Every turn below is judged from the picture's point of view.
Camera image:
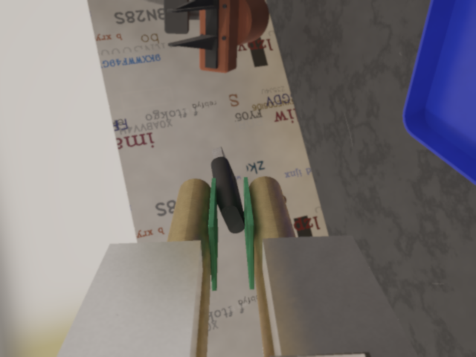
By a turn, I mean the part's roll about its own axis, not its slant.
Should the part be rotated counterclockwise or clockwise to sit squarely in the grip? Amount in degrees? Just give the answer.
clockwise, 18°
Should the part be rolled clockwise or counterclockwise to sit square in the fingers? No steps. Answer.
clockwise
